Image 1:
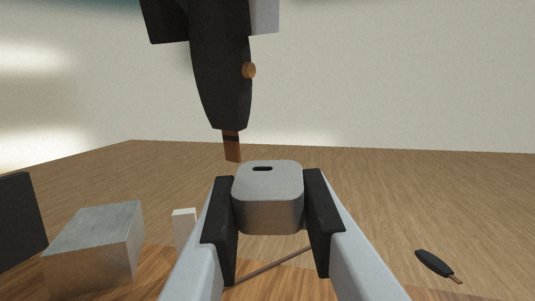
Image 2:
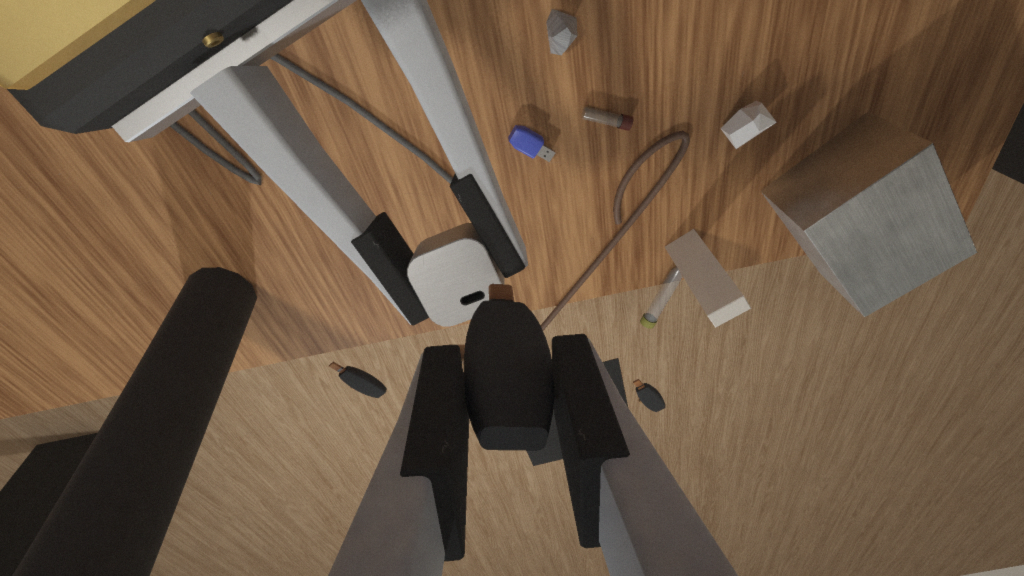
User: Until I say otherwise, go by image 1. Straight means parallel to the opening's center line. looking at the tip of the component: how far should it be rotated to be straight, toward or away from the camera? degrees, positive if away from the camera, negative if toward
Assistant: +6.2°
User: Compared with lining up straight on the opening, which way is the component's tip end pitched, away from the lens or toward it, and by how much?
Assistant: Toward the lens, 6.2°
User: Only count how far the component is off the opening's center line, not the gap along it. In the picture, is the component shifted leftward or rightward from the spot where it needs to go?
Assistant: It's shifted leftward.
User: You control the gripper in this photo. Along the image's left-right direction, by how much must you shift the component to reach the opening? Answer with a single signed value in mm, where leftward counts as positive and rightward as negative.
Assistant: -11 mm
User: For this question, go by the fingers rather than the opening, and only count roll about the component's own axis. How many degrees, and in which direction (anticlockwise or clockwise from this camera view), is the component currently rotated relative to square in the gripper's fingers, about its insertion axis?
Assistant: 9.1°, clockwise
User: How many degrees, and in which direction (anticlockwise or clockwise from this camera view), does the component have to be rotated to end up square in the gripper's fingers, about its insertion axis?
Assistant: 9.1°, anticlockwise
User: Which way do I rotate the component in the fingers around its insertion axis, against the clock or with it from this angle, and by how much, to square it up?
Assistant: Against the clock, 9.1°
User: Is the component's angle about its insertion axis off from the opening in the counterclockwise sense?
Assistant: No.
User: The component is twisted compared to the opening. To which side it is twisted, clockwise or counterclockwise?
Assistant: Clockwise
